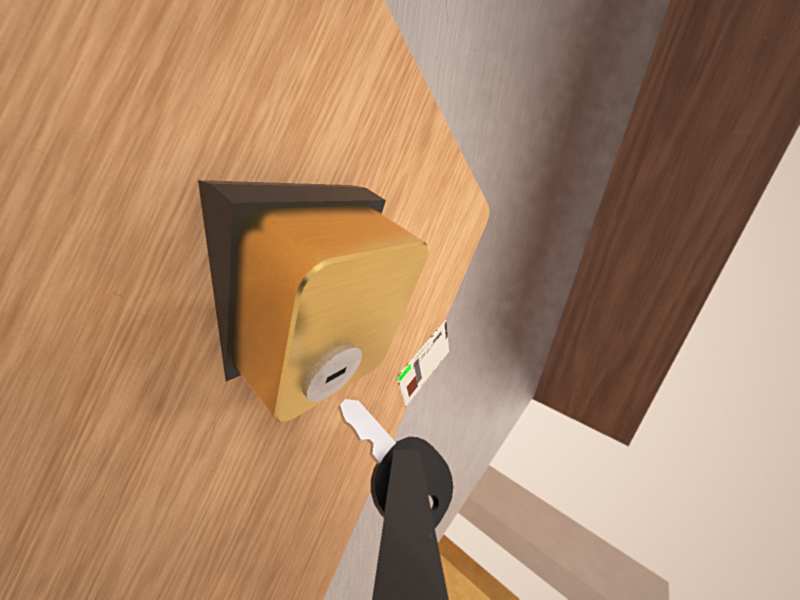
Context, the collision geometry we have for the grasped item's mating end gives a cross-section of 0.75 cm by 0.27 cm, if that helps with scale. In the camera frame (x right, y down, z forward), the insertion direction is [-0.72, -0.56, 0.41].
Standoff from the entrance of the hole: 6.8 mm
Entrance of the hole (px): [336, 375]
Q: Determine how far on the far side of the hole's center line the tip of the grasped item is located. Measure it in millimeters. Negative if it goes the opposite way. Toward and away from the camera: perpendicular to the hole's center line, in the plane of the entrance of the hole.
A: 2.5
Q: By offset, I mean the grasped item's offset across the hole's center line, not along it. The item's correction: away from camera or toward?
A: Toward the camera.
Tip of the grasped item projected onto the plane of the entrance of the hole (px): [327, 387]
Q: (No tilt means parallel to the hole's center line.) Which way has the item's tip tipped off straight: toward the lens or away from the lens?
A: Toward the lens, by 19°.
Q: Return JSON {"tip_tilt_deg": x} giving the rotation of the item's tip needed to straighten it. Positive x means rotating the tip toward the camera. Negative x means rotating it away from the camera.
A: {"tip_tilt_deg": -19}
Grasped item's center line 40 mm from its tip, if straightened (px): [445, 516]
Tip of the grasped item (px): [341, 402]
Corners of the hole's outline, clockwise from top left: [326, 377], [346, 366], [344, 372], [324, 384]
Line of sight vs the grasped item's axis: 90°
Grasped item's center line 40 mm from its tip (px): [435, 508]
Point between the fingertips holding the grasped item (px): [407, 472]
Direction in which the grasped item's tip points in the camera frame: [-0.69, -0.72, 0.11]
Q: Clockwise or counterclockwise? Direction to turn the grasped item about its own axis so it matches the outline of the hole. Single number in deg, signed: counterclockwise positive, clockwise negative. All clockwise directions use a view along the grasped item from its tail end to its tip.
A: -13
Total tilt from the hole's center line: 19°
